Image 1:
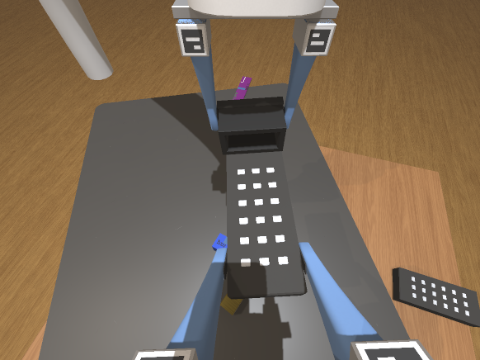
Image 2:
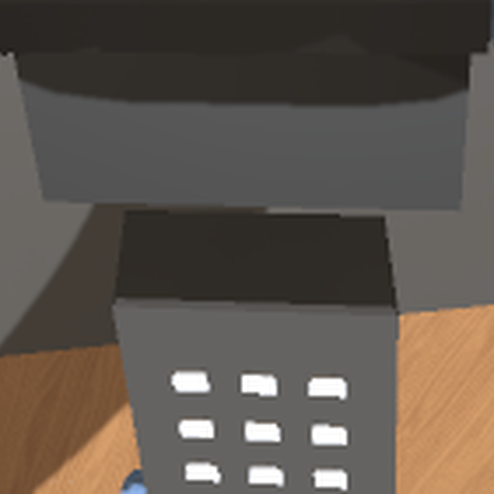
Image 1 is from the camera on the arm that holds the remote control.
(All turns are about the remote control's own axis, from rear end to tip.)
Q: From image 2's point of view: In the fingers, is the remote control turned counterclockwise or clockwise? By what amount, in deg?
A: 3 degrees counterclockwise

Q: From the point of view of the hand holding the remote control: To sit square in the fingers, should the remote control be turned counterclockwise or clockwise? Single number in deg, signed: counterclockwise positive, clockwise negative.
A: +3

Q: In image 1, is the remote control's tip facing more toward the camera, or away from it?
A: away
